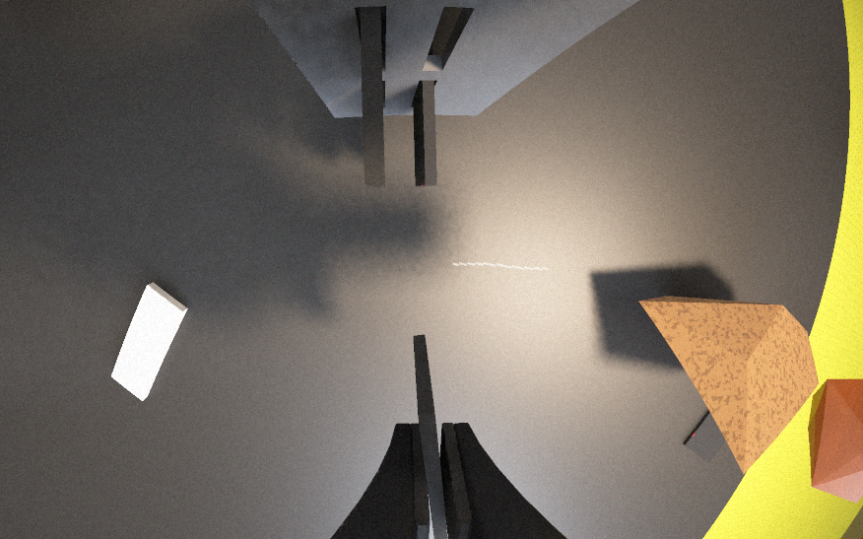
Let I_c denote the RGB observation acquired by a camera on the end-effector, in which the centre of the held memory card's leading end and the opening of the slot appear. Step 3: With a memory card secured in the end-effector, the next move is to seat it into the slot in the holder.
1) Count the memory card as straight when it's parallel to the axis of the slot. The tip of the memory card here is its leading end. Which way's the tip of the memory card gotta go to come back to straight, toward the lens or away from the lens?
Away
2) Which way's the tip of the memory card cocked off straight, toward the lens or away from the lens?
Toward
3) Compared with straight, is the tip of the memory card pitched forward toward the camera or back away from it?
The tip is pitched forward toward the camera.
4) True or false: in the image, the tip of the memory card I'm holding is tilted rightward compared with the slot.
False
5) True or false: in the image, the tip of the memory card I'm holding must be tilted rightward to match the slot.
True
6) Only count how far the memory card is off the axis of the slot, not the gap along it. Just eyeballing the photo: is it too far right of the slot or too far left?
It's too far left.
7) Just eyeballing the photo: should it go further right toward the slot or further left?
It should go further right.
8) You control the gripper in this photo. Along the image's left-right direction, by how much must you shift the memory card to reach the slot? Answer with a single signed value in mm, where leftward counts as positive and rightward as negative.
-4 mm
